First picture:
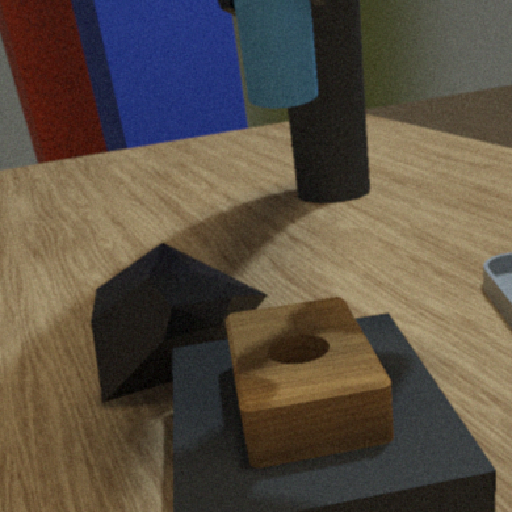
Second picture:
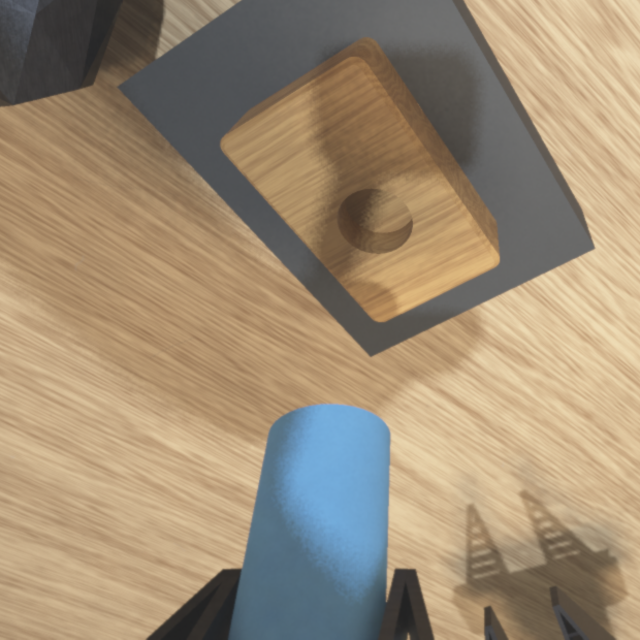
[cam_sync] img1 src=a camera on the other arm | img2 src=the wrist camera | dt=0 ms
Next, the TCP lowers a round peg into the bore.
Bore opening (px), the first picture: (298, 349)
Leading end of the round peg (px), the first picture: (283, 95)
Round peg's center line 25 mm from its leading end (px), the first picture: (273, 10)
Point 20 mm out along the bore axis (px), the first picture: (292, 300)
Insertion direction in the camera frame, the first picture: [0.08, 0.87, 0.49]
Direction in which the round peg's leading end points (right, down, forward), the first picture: [0.06, 0.76, 0.64]
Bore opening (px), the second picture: (375, 222)
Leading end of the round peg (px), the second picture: (330, 438)
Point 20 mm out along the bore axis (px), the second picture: (365, 256)
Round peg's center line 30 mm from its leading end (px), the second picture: (311, 615)
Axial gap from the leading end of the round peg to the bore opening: 90.3 mm
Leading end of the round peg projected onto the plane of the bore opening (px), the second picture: (386, 210)
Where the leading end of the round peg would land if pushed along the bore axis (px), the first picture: (312, 344)

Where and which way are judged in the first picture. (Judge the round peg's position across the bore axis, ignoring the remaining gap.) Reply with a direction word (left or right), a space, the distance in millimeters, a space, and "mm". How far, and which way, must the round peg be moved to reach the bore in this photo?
left 5.6 mm

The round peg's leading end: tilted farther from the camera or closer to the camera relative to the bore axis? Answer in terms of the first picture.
Farther

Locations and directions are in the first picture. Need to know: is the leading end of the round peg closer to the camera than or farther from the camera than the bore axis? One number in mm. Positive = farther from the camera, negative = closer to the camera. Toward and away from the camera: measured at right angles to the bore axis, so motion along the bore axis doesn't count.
2.2

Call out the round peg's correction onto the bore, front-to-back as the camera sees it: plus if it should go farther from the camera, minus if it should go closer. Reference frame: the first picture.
-2.2 mm
